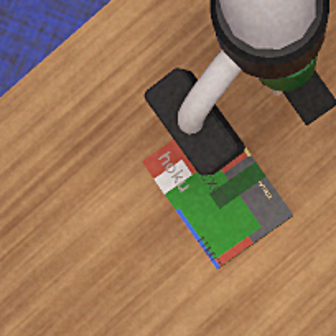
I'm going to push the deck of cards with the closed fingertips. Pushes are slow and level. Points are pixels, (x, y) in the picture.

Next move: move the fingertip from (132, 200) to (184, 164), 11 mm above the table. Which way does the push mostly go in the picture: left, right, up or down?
right

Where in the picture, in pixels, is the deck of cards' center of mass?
(218, 189)

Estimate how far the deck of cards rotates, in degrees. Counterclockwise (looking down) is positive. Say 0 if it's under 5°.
-21
